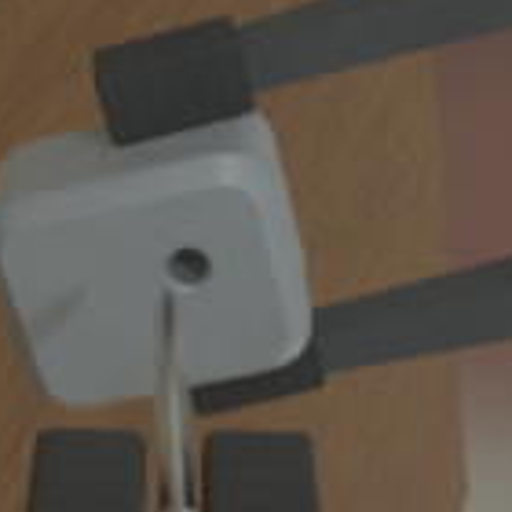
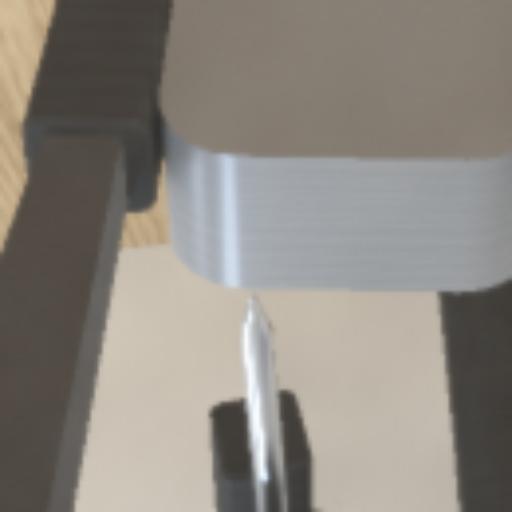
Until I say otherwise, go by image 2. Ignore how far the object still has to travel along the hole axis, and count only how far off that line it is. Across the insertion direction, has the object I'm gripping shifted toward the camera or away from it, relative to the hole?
It has shifted away from the camera.
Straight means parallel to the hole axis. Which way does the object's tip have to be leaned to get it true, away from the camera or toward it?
Toward
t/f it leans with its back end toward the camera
true
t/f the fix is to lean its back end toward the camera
false
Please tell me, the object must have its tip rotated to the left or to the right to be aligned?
To the right.
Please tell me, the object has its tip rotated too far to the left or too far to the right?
Too far to the left.
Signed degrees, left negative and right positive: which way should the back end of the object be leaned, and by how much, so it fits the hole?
-2°
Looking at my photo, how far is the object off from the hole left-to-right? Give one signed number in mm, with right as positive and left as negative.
-5.7 mm
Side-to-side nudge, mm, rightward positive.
5.7 mm
